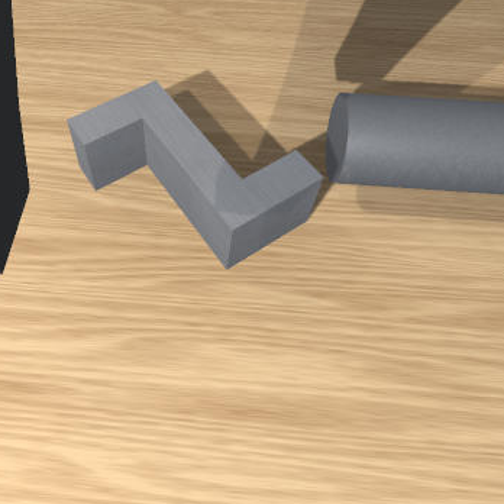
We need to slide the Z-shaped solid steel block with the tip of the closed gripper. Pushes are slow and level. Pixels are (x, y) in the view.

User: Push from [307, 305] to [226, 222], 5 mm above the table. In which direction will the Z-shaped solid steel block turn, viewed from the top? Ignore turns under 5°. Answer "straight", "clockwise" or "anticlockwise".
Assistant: straight
